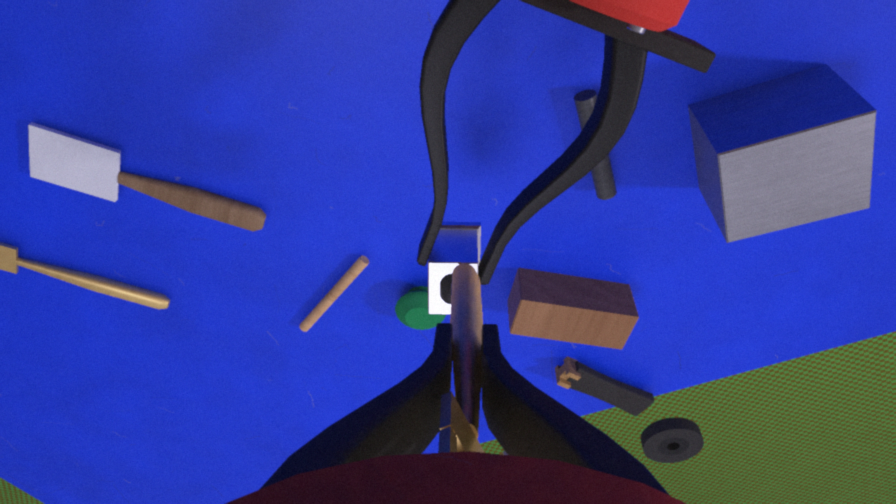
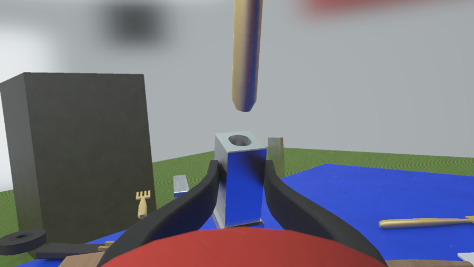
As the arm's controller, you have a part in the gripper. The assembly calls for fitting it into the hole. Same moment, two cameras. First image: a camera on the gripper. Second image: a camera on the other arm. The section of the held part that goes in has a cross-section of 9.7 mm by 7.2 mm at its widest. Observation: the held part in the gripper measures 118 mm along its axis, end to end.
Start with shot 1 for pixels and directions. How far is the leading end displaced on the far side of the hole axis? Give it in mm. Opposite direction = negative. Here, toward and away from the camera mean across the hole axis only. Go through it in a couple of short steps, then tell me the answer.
Shot 1: leading end at [466, 273], hole at [452, 289]
Shot 2: leading end at [243, 109], hole at [239, 140]
Let g be the gap along the axis, d the offset away from shot 1's camera, and s the offset to the right in shot 1
s ≈ 4.0 mm
In shot 1 it looks -5.0 mm out along the axis: 0.39 g + 0.92 d - 0.02 s = -5.0
In shot 2 it looks 11.2 mm out along the axis: 0.91 g + 0.39 d - 0.13 s = 11.2
Solving: g = 18.5 mm, d = -13.2 mm
Answer: -13.2
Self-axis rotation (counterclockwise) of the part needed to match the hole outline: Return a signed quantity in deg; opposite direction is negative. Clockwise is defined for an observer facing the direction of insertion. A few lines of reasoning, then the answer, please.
Across its leading end, its midline runs from [459, 276] to [472, 270]
Matched to the hole, that would run from [458, 273] to [473, 273]
So it's rolled about 26° counterclockwise
Answer: -26
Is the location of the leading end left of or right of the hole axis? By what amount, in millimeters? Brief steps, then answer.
Leading end at [466, 273], hole at [452, 289]
Gap along the axis ≈ 18.5 mm
Pushed straight in, it lands at [466, 252]
Its miss has a component of 12.0 px right
Scale that way ≈ 3.02 px/mm
Offset = 12.0 / 3.02 = 4.0 mm
Answer: 4.0 mm right
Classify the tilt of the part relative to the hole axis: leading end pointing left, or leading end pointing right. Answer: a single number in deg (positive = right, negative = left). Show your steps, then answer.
Leading end at [466, 273]
50 mm back along its center line: [467, 354]
If it were straight, that would be at [464, 354]
The difference has a component of 2.2 px right
At about 4.42 px/mm, that's 2.2 / 4.42 = 0.5 mm
Its back end leans asin(0.5 / 50) = 1° that way, so its leading end points left
Answer: -1
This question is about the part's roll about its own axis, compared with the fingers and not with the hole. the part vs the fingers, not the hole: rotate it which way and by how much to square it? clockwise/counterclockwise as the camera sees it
clockwise, 26°
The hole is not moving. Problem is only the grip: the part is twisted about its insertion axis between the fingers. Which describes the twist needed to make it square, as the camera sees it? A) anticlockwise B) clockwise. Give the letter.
B
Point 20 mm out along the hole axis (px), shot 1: [451, 314]
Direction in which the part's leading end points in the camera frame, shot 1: [0.01, -0.34, 0.94]
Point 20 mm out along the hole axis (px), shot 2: [242, 94]
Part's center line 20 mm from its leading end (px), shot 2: [246, 53]
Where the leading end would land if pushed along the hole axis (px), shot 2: [240, 155]
